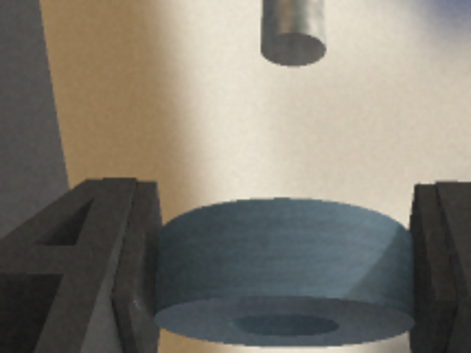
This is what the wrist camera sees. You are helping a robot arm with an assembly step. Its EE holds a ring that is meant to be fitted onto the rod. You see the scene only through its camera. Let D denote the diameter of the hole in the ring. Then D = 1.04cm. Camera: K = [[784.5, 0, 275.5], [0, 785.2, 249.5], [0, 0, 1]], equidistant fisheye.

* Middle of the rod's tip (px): (293,50)
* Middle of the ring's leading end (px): (285,241)
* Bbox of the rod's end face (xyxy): [260, 32, 325, 66]
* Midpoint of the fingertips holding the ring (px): (285,228)
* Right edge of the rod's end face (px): (326,50)
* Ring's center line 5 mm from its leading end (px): (284,292)
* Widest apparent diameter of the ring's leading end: 253 px
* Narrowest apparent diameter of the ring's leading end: 77 px
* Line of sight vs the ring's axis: 72.5 deg
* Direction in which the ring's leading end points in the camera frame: [0.02, -0.96, 0.29]
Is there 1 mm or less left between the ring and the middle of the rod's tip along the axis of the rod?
No
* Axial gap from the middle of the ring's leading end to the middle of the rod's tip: 20.3 mm
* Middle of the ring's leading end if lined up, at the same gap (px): (292,236)
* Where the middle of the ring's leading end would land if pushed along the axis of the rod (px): (287,57)
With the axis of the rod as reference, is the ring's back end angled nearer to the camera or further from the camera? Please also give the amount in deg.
0.0 deg
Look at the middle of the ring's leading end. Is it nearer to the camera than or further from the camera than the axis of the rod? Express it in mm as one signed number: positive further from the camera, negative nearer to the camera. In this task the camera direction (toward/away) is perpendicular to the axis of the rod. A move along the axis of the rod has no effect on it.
1.5
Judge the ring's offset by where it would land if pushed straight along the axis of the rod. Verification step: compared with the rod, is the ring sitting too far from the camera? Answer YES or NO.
YES
